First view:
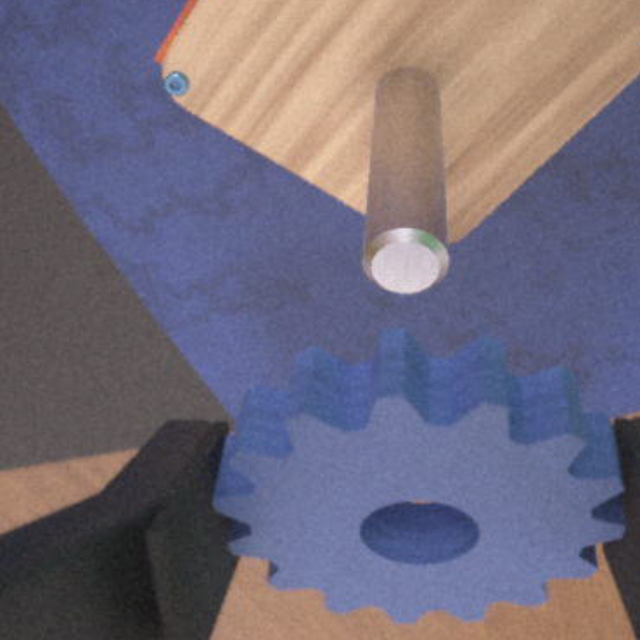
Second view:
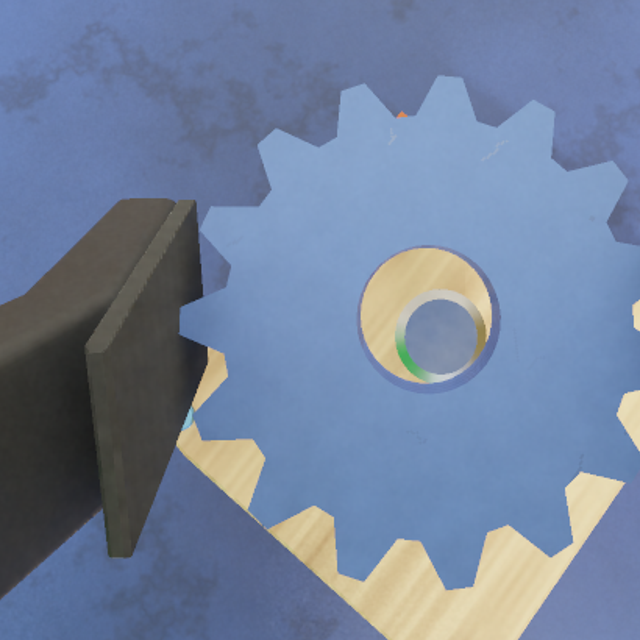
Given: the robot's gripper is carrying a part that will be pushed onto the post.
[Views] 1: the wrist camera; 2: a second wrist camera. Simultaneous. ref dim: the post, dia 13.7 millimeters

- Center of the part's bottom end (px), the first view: [421, 470]
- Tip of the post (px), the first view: [405, 268]
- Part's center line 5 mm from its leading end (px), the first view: [420, 502]
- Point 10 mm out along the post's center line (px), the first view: [405, 313]
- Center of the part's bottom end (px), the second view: [426, 314]
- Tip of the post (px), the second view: [440, 336]
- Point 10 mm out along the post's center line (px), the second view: [442, 337]
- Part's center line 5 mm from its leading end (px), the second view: [427, 316]
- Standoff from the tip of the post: 36.0 mm
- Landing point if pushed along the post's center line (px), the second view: [425, 316]
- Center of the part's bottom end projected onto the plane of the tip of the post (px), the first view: [419, 281]
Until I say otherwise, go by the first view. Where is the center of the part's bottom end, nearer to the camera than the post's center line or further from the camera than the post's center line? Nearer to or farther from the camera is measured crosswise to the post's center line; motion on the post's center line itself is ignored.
Further
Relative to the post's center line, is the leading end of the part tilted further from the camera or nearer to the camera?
Further
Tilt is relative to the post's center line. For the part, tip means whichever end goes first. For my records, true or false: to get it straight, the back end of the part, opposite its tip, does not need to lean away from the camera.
False
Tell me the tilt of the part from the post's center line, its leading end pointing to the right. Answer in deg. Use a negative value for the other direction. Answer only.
1
